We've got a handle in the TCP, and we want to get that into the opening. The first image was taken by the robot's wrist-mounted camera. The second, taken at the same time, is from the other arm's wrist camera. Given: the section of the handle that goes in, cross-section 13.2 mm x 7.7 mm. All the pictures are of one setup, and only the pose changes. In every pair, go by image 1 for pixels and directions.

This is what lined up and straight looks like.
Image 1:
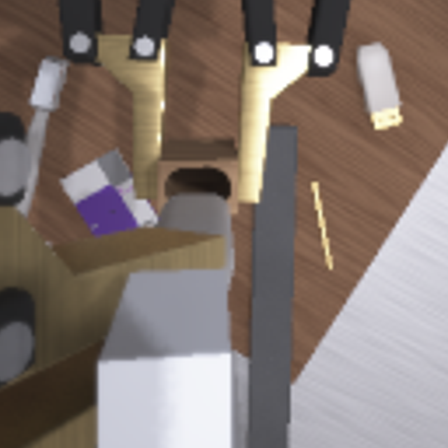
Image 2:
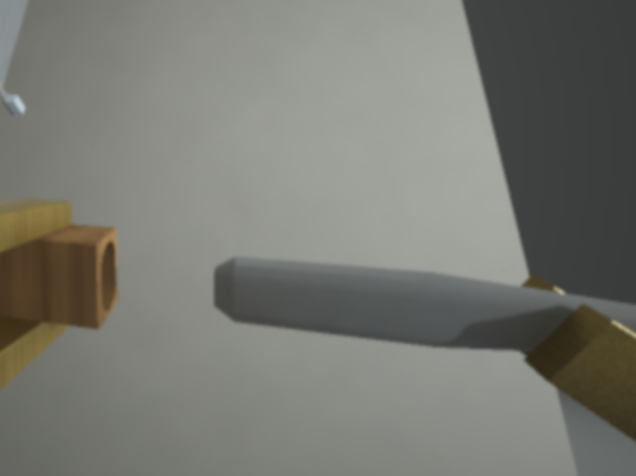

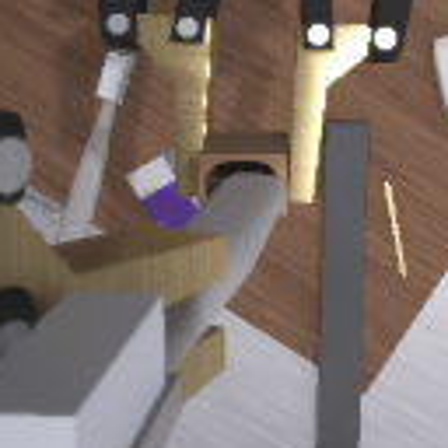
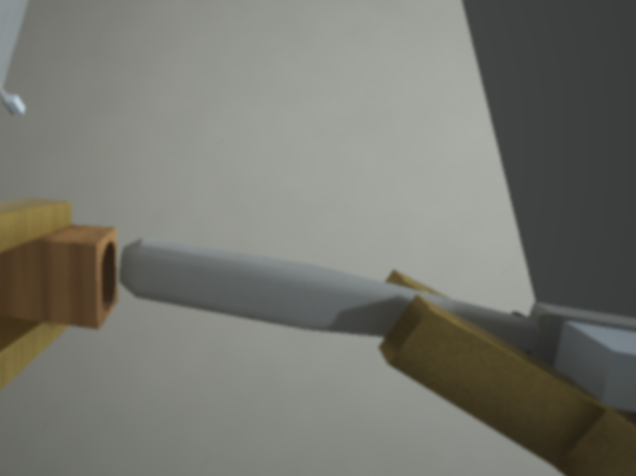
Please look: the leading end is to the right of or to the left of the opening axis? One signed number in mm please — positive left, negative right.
-2.9
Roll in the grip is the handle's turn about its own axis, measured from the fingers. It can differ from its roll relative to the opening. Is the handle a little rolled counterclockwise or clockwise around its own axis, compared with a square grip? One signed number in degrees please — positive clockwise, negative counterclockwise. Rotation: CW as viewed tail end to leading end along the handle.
0
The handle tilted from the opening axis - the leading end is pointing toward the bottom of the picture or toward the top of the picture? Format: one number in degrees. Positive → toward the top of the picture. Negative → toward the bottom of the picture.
4
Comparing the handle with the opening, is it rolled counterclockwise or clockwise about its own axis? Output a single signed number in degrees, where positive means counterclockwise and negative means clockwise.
0
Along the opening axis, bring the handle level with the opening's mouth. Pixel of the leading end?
(256, 185)

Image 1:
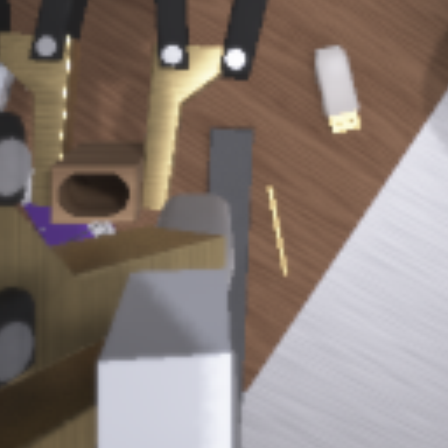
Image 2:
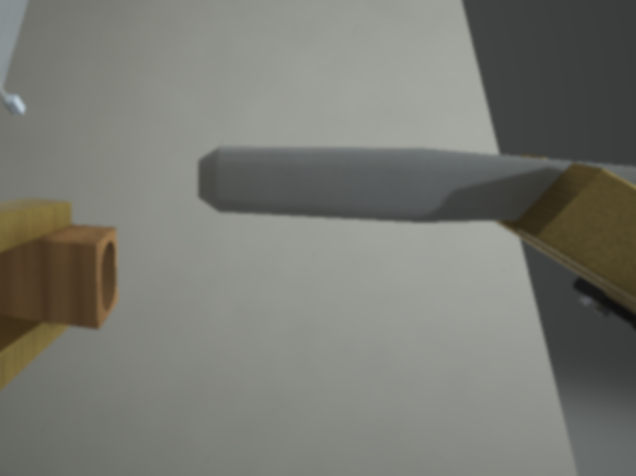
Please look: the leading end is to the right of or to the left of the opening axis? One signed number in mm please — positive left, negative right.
-22.4
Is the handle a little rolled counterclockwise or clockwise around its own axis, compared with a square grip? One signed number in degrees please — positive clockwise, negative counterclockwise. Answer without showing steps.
0
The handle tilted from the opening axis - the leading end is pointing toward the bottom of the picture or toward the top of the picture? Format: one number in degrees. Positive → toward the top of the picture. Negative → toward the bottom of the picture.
0
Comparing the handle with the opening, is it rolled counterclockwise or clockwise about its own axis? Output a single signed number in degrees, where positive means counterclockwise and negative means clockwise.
1
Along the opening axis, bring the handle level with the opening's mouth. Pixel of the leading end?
(197, 190)

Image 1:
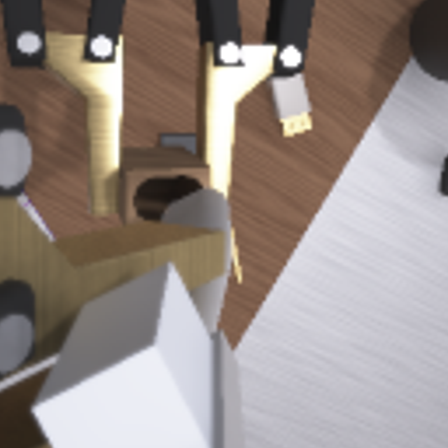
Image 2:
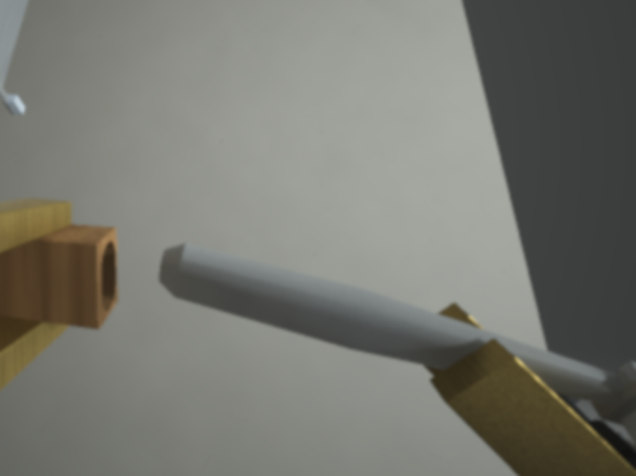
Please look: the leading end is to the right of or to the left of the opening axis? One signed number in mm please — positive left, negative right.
-3.4
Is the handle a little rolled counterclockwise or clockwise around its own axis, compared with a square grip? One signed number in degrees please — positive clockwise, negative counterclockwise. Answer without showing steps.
-26
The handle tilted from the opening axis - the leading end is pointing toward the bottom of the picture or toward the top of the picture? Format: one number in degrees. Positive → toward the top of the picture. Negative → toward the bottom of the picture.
1
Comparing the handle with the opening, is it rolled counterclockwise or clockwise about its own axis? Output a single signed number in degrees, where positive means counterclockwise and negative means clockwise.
26
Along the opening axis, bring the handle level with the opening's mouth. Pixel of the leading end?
(186, 198)

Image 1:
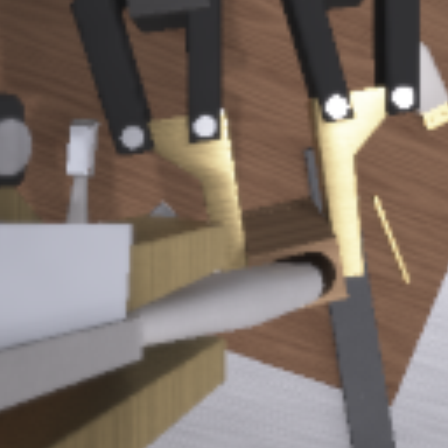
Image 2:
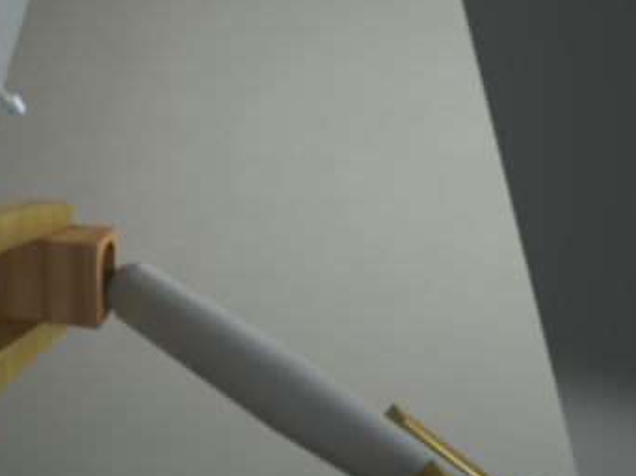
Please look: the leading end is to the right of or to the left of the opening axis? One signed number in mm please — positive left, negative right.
1.0
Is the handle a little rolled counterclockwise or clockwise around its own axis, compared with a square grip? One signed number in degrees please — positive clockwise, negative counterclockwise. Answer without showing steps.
-3
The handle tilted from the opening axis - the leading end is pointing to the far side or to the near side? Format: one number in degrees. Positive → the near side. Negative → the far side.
-20
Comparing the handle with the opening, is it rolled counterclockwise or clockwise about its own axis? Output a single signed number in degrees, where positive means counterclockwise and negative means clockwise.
-11
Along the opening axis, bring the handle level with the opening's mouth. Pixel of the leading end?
(294, 279)

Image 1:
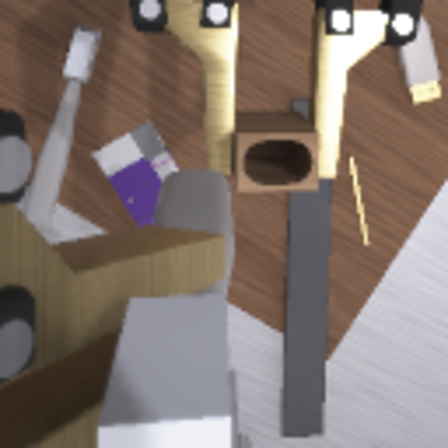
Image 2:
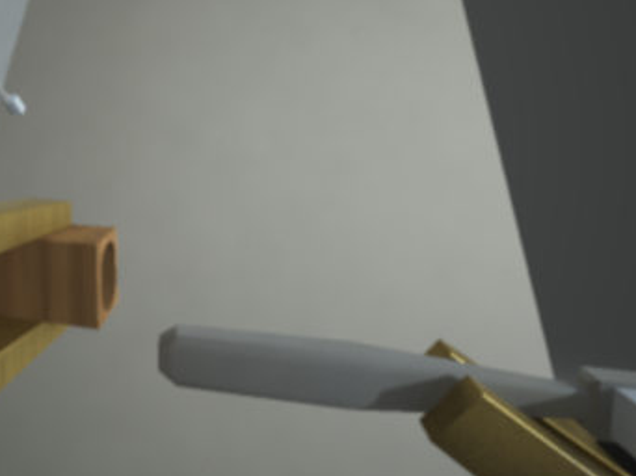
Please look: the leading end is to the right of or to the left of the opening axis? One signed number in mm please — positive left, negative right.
17.3
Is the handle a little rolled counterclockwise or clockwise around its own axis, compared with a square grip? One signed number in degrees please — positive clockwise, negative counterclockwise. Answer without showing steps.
0
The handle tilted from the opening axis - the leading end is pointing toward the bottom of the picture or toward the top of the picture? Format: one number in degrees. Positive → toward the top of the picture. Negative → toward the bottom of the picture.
3
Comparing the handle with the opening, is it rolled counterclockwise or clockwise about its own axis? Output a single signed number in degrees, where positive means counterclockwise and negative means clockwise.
0
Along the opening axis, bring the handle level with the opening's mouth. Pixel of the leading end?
(196, 172)
